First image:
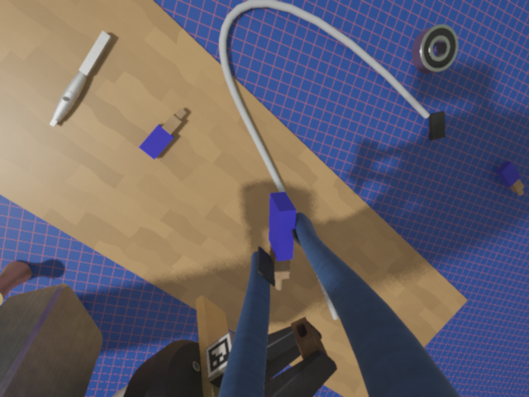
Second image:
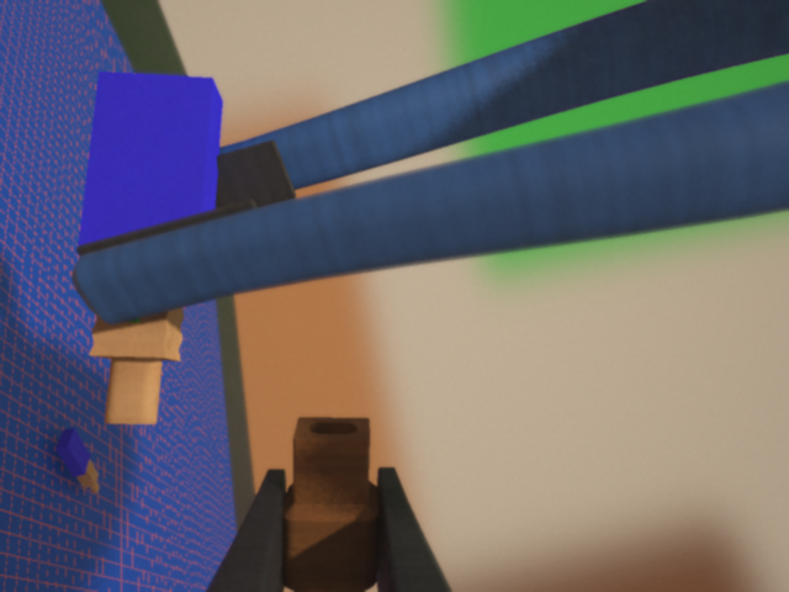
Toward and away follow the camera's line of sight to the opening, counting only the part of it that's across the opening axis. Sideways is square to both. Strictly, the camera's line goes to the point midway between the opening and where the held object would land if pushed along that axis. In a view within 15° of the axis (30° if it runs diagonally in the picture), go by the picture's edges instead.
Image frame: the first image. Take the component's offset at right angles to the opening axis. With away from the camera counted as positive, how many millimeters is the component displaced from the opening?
27.3 mm
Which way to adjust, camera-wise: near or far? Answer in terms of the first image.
Near.
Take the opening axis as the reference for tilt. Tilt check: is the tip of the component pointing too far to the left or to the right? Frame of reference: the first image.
left
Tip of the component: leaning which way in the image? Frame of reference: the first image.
Left
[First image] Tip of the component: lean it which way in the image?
Right
